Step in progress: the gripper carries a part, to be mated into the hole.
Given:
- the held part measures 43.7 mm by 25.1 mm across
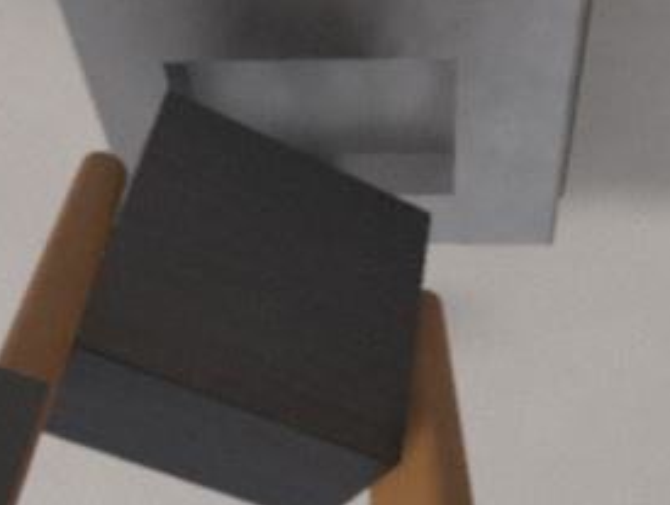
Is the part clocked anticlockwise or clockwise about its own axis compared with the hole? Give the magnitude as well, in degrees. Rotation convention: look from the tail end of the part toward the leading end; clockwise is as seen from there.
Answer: 31° clockwise

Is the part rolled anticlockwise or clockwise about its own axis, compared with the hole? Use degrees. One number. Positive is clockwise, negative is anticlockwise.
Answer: 31
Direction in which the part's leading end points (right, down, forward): [0.14, -0.82, 0.56]
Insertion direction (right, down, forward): [0.09, -0.80, 0.60]
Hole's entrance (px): (316, 132)
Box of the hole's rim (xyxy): [161, 58, 457, 195]

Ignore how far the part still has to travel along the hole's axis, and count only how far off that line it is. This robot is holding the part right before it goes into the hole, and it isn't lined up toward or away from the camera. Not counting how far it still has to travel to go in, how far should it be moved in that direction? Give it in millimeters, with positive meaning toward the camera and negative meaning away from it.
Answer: +1.1 mm
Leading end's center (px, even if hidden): (274, 200)
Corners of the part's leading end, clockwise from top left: (170, 89), (428, 211), (358, 290), (126, 190)

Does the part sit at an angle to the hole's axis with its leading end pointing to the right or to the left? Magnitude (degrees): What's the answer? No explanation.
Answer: 3° right

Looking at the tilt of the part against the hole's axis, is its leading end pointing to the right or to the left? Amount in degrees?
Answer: 3° right
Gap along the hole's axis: 16.8 mm

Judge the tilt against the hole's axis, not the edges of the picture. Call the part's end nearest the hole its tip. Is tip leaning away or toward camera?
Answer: toward
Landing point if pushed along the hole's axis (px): (287, 131)
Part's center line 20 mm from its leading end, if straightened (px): (256, 295)
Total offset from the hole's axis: 4.9 mm
